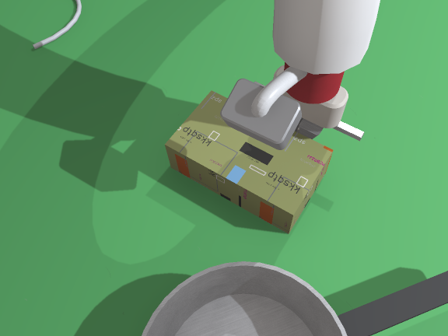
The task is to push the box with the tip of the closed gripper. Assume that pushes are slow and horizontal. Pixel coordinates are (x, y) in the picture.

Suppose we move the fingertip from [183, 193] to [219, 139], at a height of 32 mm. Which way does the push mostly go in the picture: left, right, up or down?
up

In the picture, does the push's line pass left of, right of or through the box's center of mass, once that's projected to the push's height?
Left of it

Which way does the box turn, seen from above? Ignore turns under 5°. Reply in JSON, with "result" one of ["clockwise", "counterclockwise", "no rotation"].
{"result": "clockwise"}
